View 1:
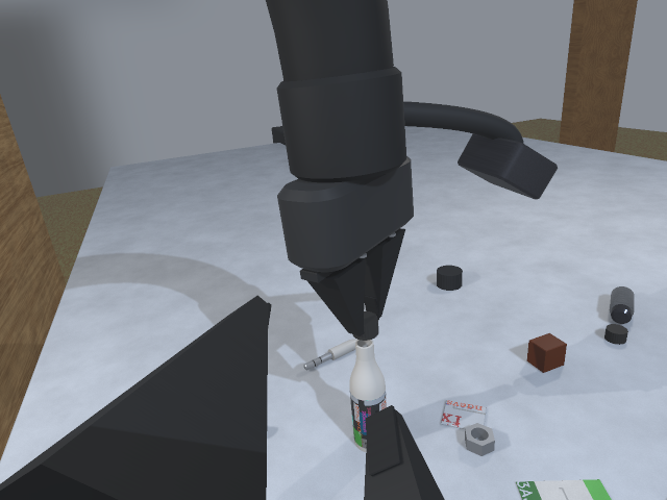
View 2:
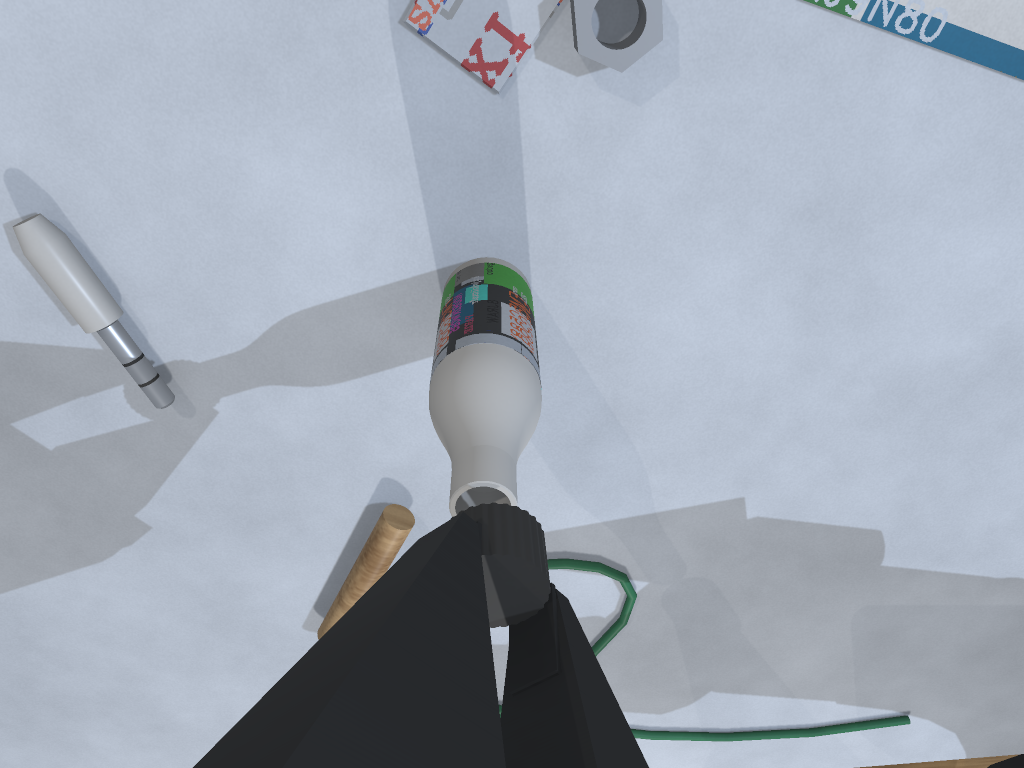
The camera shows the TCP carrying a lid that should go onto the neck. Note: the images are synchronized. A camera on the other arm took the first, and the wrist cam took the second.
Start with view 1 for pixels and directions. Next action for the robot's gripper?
Swing the lid's back end 2° away from the camera, pivoting on its leading end. Move the lid 1 mm left and 1 mm away from the camera. Then push it straight on.
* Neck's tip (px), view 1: (364, 342)
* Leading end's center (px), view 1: (365, 332)
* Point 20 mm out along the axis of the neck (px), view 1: (362, 317)
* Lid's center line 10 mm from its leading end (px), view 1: (364, 320)
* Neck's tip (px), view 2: (483, 508)
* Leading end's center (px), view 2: (492, 540)
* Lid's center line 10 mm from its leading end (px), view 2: (494, 586)
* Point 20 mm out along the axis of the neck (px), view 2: (481, 593)
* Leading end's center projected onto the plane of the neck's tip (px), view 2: (492, 504)
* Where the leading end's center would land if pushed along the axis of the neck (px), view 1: (366, 343)

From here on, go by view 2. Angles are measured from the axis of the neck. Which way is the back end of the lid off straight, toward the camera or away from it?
Away from the camera, by 2°.

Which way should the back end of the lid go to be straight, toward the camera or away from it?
Toward the camera, by 2°.
